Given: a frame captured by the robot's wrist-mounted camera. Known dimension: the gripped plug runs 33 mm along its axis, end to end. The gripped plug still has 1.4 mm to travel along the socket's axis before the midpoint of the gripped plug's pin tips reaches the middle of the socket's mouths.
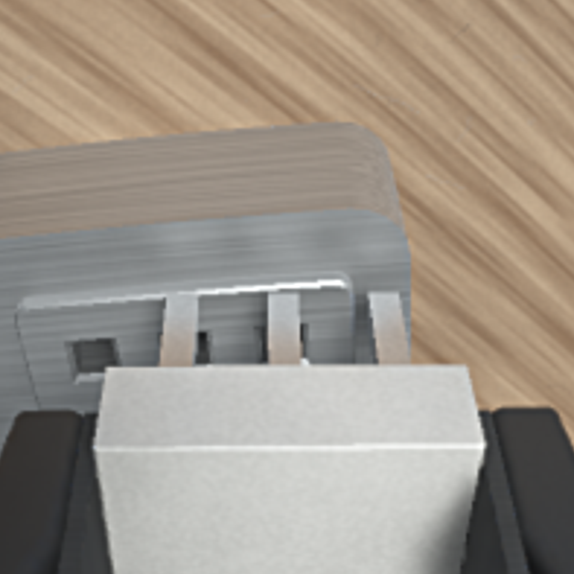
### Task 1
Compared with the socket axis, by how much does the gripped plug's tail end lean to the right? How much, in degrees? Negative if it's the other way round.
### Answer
0

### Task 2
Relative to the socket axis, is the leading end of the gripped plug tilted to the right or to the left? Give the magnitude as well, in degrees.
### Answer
0°

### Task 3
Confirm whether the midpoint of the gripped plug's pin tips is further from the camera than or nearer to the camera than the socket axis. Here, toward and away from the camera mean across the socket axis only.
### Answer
Nearer

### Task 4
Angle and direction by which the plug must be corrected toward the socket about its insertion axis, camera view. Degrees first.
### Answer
4° counterclockwise

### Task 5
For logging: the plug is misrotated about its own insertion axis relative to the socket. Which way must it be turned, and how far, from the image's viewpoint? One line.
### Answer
counterclockwise 4 degrees
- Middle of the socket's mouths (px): (193, 390)
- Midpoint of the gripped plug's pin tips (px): (282, 344)
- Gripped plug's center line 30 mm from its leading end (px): (288, 520)
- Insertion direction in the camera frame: [0.00, -0.67, 0.74]
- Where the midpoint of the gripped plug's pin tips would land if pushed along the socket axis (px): (282, 337)
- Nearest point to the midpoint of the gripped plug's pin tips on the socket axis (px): (193, 397)
